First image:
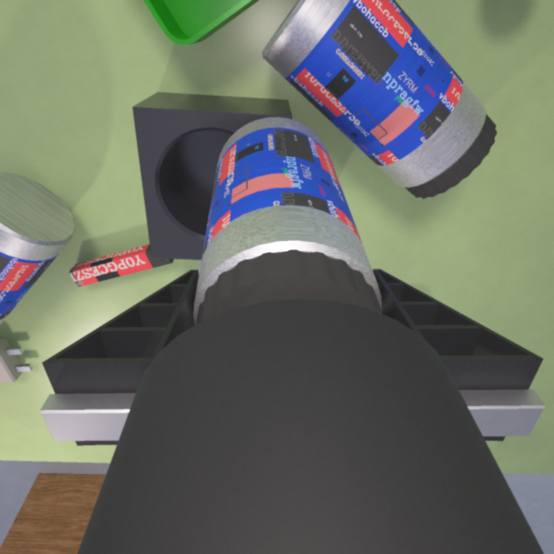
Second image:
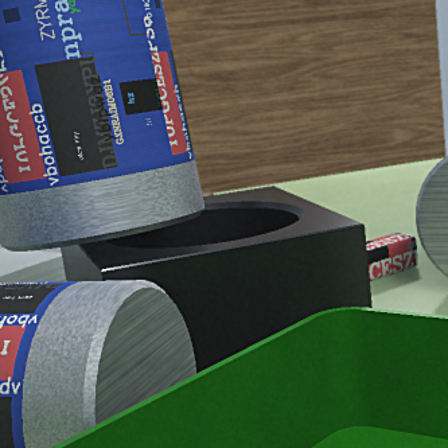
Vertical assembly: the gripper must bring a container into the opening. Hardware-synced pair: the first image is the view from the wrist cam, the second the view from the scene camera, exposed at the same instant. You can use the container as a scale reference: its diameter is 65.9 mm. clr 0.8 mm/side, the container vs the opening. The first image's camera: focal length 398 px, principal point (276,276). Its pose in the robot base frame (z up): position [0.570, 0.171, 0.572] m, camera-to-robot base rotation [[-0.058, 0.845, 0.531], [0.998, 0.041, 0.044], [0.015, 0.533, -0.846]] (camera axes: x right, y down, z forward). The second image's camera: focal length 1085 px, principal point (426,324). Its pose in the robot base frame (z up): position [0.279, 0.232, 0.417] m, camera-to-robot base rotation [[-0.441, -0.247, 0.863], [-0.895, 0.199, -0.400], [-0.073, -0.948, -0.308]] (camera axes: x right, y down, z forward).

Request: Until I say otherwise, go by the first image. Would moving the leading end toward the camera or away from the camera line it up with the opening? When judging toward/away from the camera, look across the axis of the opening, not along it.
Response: away
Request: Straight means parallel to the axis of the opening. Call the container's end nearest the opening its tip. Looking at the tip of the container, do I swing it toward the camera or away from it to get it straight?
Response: Away
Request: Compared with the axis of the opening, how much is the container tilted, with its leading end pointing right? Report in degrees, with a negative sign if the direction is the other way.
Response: -3
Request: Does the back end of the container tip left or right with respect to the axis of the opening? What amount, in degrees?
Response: right, 3°
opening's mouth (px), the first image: (214,188)
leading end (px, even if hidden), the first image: (274,174)
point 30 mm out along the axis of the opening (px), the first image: (208,208)
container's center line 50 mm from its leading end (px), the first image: (278,218)
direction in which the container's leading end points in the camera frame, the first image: [-0.05, -0.63, 0.77]
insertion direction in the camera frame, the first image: [-0.02, -0.53, 0.85]
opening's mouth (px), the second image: (203,222)
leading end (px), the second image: (106,230)
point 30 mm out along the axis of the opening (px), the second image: (191,138)
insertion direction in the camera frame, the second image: [0.07, 0.95, 0.31]
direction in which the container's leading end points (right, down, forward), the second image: [0.16, 0.96, 0.22]
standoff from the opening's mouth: 5.2 mm
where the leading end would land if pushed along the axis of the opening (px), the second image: (108,246)
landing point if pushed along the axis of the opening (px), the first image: (274,171)
